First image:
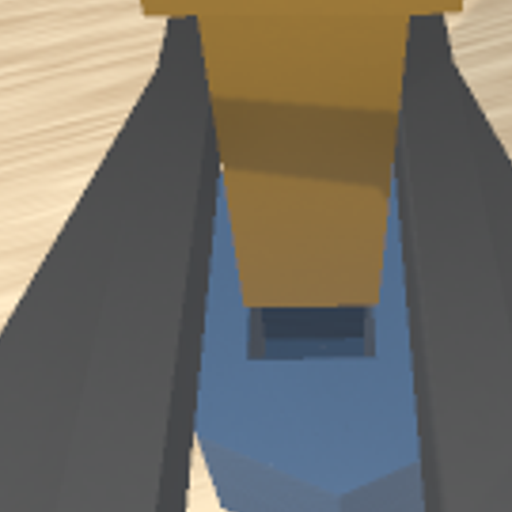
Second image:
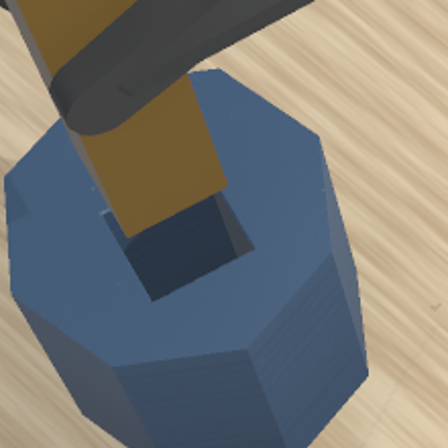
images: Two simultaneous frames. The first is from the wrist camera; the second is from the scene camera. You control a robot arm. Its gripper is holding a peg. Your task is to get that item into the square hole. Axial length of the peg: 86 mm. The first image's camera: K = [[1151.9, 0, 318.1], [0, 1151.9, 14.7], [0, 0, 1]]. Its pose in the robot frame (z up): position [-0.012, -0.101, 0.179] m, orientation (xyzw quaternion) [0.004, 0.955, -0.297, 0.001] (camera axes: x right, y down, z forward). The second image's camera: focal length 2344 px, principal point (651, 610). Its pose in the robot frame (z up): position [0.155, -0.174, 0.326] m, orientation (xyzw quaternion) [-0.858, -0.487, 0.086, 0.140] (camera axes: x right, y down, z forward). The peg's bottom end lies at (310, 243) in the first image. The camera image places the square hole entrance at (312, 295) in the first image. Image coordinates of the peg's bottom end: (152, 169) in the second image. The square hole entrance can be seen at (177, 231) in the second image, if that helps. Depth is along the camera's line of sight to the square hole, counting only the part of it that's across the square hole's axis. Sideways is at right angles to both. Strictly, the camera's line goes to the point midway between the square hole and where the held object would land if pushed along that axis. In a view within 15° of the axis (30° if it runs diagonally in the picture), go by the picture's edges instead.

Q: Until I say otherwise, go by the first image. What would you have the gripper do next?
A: It's lined up and straight, so slide it straight in.
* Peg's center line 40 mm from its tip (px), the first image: (306, 52)
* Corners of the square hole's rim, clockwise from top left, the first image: (252, 238), (371, 237), (375, 356), (248, 357)
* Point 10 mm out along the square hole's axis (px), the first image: (311, 264)
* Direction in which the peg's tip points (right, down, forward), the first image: [0.00, 0.57, 0.82]
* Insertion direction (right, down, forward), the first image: [0.00, 0.57, 0.82]
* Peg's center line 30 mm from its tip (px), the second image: (98, 41)
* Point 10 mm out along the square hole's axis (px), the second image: (161, 195)
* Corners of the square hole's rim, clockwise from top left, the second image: (101, 214), (201, 162), (253, 248), (152, 301)
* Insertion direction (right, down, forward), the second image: [0.01, 0.32, 0.95]
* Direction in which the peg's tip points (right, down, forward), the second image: [0.01, 0.32, 0.95]
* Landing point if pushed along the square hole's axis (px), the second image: (178, 230)
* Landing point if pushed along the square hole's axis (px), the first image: (312, 297)
